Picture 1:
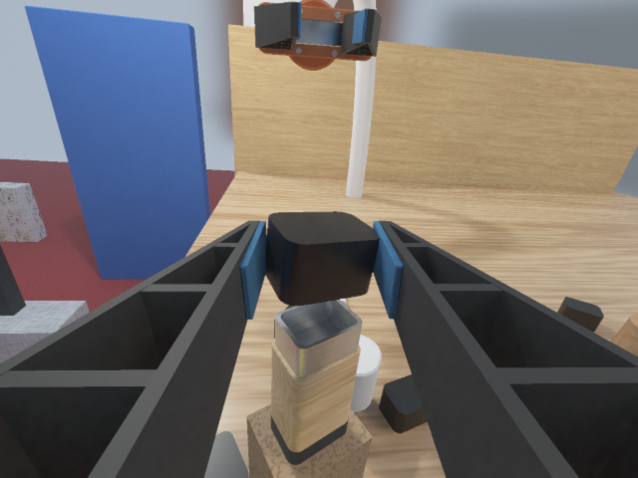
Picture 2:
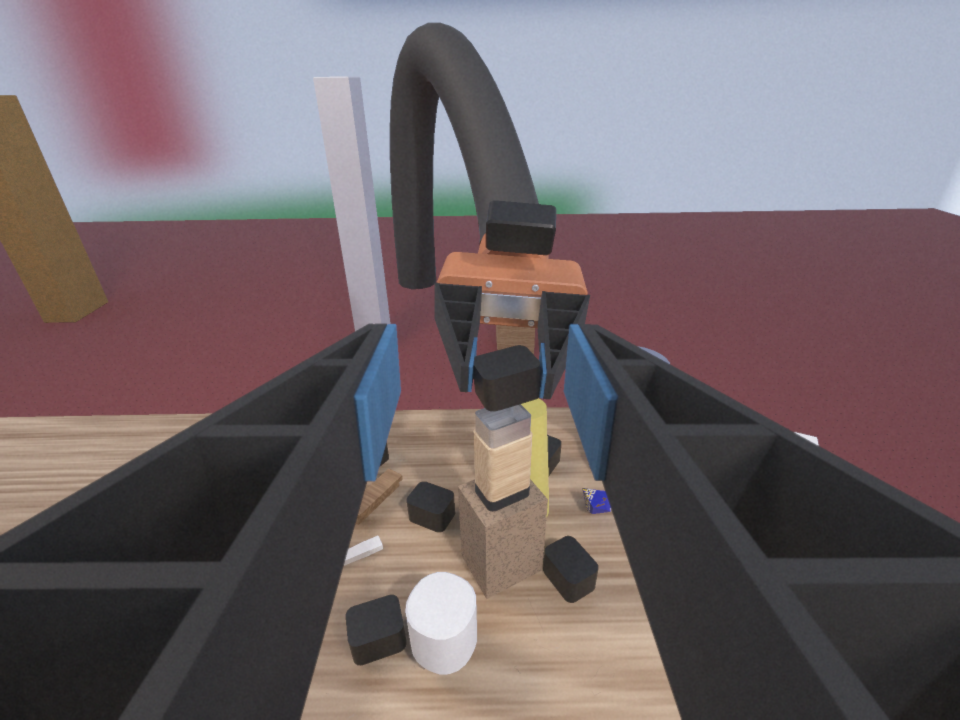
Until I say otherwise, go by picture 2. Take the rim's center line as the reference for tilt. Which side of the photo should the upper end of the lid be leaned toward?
The right.
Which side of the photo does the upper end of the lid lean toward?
The left.
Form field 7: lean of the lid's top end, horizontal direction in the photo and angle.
Left, 4°
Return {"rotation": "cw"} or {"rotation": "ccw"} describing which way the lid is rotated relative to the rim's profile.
{"rotation": "cw"}
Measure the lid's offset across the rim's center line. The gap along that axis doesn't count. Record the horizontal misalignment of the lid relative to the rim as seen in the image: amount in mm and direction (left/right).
2.4 mm right
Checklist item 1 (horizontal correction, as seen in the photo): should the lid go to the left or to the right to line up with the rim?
Left
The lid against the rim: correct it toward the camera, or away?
away
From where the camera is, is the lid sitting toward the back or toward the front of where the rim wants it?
front
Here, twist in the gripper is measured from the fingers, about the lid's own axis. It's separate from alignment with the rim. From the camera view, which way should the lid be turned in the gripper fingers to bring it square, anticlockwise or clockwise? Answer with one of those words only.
clockwise
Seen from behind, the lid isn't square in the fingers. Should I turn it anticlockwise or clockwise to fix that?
clockwise
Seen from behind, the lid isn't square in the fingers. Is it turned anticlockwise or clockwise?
anticlockwise
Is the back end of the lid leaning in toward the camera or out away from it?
toward
